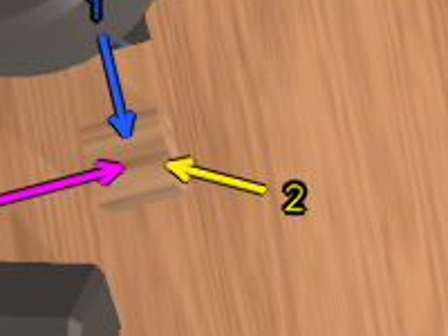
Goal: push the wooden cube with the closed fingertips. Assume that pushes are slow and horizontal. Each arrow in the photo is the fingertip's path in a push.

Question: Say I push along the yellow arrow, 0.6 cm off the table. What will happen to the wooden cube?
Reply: It slides along with almost no turn.
